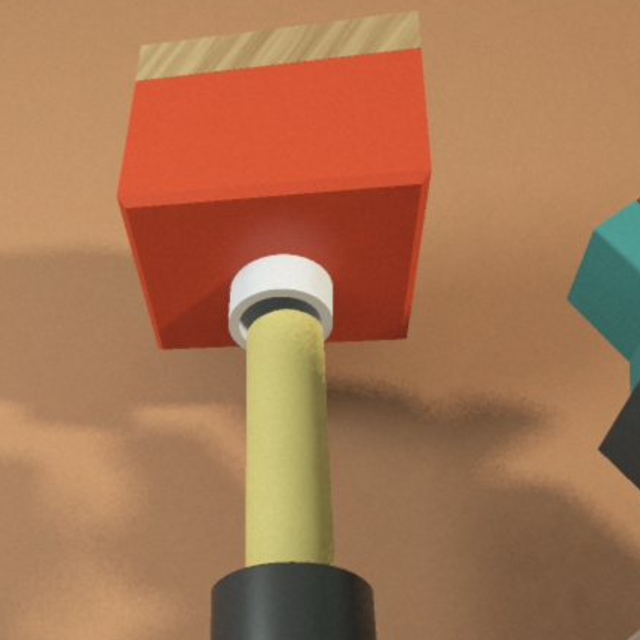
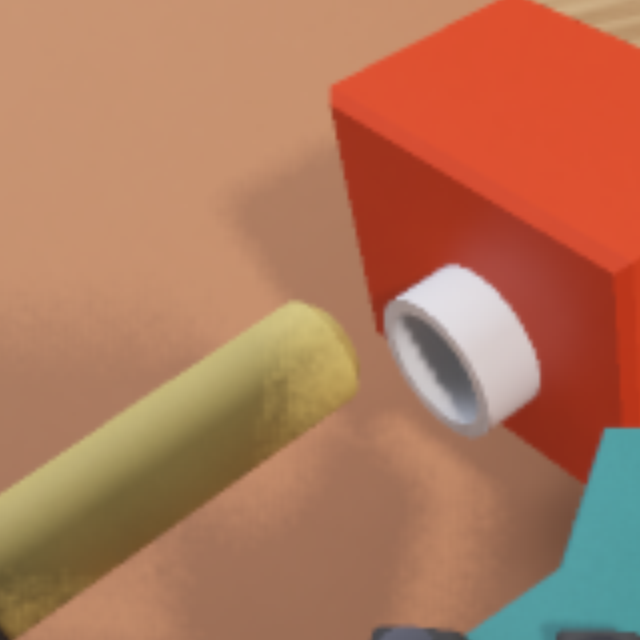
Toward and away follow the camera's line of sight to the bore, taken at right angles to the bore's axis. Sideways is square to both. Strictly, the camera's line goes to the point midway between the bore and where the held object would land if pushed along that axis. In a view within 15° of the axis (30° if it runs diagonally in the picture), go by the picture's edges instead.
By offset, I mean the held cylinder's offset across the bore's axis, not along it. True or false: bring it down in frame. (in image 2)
True
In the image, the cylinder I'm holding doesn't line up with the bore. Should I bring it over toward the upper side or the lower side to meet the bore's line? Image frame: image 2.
lower
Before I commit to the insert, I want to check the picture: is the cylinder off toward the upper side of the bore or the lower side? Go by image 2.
It's off toward the upper side in the picture.
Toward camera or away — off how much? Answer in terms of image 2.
13.3 mm toward the camera.
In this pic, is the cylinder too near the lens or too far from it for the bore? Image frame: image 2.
Too near
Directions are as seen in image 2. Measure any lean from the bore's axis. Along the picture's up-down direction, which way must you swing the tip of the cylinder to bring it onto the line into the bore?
Downward
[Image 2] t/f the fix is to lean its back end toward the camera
false
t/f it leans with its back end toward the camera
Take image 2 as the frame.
true
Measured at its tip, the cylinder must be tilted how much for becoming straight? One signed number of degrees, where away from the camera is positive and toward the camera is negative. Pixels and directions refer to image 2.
-2°
